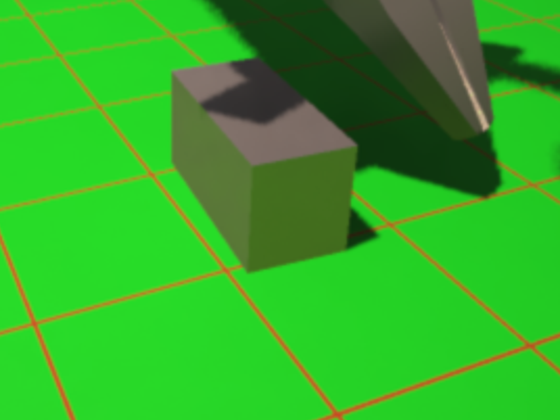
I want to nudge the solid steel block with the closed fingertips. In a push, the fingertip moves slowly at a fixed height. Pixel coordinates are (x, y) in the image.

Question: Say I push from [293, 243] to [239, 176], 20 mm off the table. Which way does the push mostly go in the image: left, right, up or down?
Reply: up

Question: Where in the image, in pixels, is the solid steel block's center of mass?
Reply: [253, 155]

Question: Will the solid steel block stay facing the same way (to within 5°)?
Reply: No.
